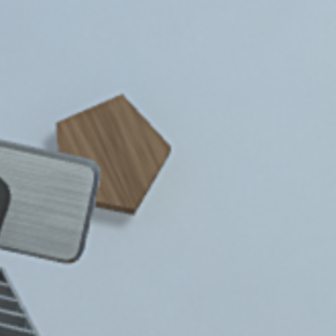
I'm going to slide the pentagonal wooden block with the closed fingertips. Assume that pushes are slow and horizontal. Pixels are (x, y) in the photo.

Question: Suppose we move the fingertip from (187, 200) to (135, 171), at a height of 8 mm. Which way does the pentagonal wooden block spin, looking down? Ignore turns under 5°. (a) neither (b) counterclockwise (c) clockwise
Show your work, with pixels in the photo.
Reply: In the photo, it goes mostly left.
The center of mass is at (109, 156).
The push's line passes through the center of mass.
Pushing left, through the center of mass, slides it with almost no turn.
Answer: a
